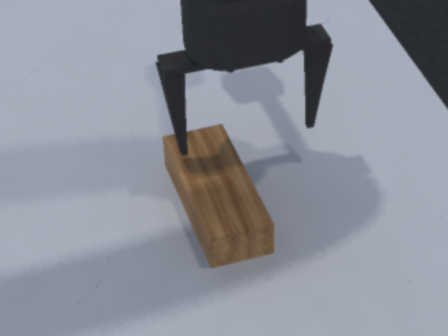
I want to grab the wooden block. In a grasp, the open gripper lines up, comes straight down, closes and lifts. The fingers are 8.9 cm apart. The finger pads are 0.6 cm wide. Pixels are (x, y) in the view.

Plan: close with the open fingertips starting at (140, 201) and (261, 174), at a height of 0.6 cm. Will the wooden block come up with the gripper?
Yes
